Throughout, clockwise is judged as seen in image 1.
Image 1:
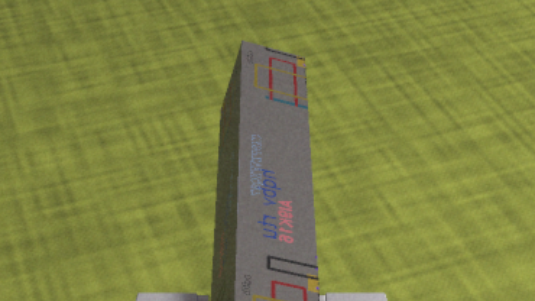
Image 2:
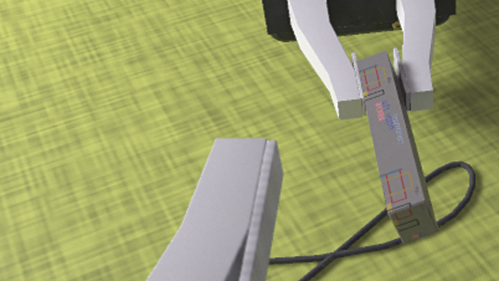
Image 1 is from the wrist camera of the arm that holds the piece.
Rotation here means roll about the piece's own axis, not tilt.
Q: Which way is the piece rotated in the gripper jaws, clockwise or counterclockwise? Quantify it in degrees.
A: 16° clockwise
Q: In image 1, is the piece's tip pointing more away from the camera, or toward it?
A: away
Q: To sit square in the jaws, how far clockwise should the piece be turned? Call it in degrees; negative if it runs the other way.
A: -16
